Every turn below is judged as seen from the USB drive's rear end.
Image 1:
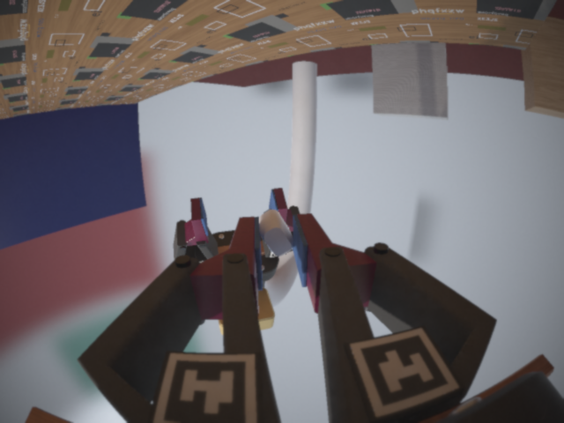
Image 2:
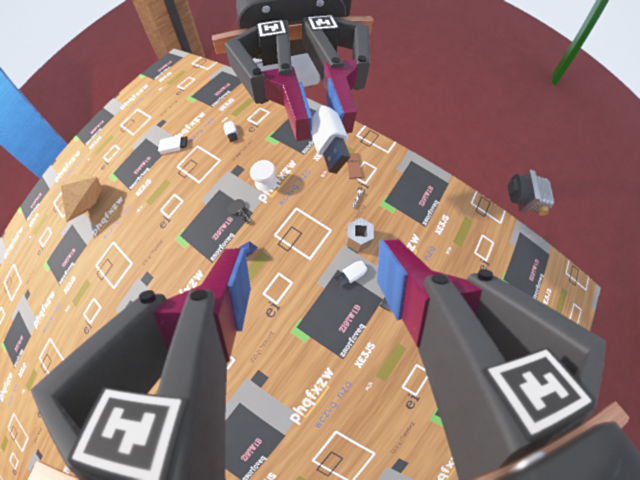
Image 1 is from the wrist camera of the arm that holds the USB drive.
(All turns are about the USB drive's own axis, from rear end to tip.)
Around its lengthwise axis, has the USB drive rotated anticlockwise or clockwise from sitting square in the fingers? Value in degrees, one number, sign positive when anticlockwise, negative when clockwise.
30
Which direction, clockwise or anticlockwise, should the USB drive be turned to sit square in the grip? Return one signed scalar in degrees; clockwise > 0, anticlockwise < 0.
30
